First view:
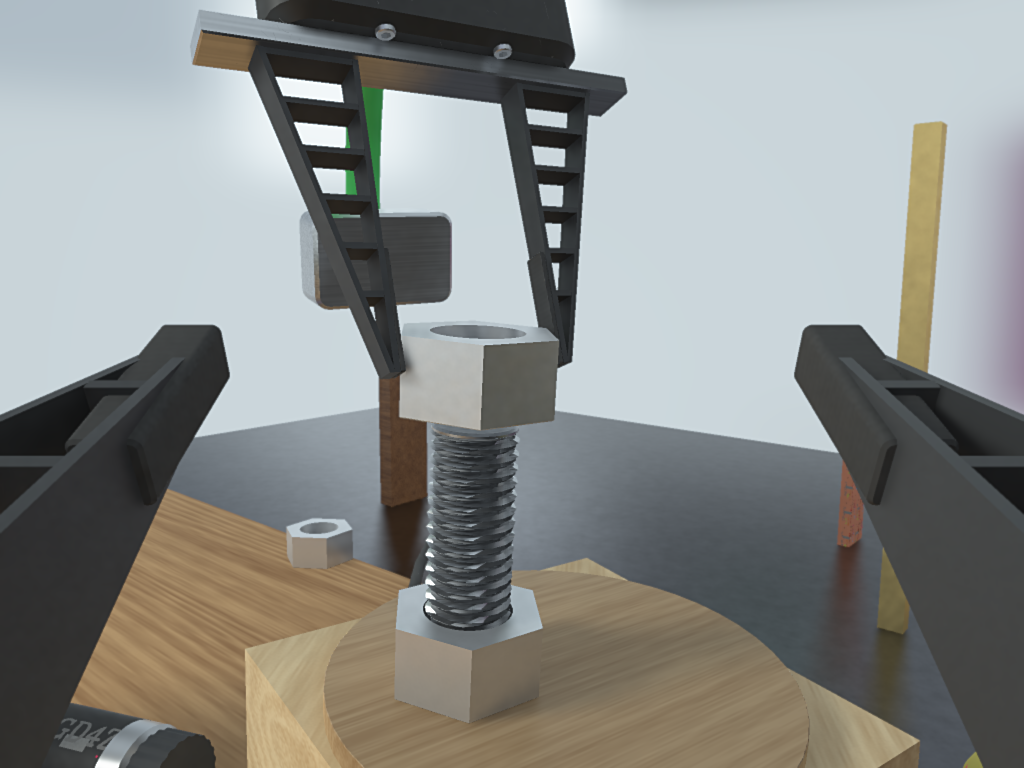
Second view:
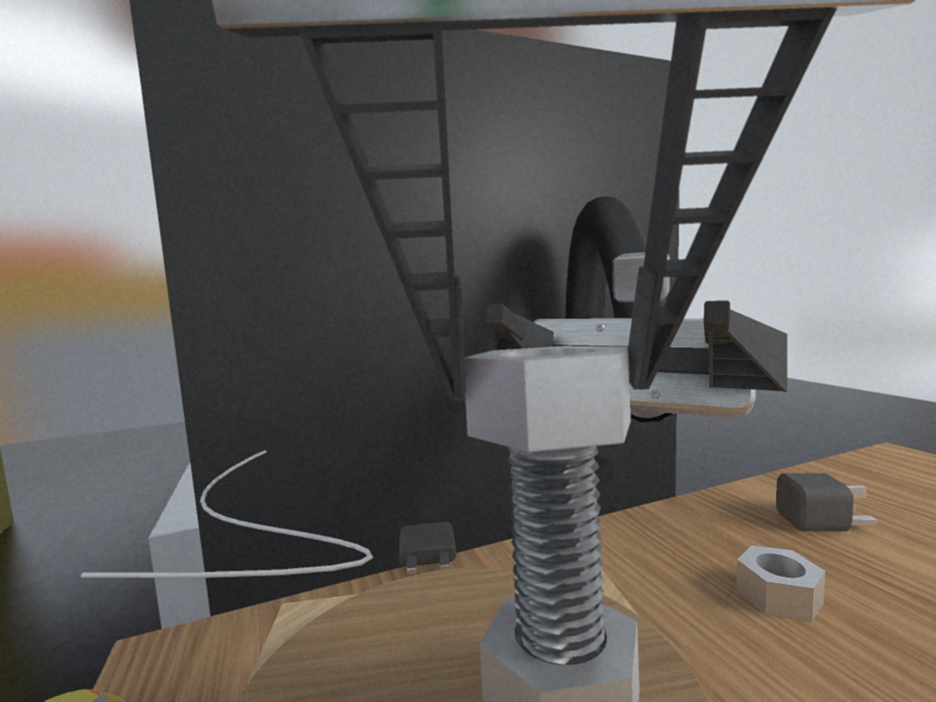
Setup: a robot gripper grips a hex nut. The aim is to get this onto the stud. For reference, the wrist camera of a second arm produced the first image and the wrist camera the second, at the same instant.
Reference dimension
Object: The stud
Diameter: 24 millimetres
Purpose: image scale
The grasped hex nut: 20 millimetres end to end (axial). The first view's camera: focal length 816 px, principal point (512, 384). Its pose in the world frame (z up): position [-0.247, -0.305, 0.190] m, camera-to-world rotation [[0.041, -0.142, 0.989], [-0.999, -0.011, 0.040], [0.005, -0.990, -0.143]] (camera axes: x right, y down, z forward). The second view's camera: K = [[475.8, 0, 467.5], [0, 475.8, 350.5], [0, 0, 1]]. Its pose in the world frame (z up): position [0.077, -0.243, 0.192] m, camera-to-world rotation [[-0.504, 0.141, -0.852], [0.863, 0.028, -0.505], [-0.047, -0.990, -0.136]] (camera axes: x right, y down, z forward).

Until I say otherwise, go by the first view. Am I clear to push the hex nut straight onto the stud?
Yes. It's lined up and straight, so push it straight on.
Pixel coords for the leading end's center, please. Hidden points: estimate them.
(475, 409)
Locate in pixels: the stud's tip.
(475, 422)
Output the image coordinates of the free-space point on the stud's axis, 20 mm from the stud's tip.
(478, 347)
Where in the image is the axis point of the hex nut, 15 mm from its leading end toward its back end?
(477, 352)
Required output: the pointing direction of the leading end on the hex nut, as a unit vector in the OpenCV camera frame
[-0.05, 0.98, 0.20]
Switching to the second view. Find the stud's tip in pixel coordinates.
(551, 442)
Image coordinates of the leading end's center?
(550, 429)
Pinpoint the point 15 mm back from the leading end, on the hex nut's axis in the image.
(548, 372)
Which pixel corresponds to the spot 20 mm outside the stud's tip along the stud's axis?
(547, 367)
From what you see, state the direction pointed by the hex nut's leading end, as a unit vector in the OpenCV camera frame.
[0.06, 1.00, 0.06]
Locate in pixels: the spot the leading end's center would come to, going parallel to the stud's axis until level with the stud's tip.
(551, 442)
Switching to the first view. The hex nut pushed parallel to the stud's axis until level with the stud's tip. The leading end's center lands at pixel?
(474, 422)
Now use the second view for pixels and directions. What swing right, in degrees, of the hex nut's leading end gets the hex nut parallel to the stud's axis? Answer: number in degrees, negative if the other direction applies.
0
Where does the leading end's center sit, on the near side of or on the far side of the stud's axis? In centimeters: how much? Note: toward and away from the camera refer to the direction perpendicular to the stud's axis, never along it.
Near side, 0.03 cm
